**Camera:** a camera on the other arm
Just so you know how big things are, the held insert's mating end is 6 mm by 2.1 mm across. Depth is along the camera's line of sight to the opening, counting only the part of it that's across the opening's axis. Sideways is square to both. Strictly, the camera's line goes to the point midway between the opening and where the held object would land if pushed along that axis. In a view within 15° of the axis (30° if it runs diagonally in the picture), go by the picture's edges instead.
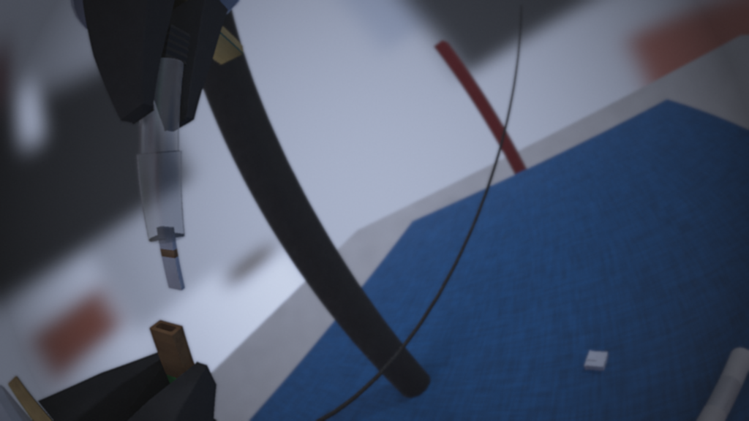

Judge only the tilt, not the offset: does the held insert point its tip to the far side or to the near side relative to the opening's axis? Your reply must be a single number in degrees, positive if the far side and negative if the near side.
2
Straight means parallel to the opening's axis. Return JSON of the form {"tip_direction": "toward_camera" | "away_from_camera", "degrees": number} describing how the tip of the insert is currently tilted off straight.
{"tip_direction": "away_from_camera", "degrees": 2}
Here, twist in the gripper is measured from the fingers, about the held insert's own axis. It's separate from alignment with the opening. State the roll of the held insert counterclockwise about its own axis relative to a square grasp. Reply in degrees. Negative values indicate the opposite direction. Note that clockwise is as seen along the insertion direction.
0
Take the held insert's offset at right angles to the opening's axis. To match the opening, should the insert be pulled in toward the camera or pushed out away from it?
Pulled in
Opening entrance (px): [165, 327]
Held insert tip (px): [176, 288]
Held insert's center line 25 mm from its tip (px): [162, 206]
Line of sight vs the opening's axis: 62 degrees
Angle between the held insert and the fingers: 18 degrees
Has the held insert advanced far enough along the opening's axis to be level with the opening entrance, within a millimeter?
No
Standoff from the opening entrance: 7.9 mm
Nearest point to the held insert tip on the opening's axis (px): [158, 302]
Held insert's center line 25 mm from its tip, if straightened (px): [165, 205]
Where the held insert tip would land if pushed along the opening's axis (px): [182, 311]
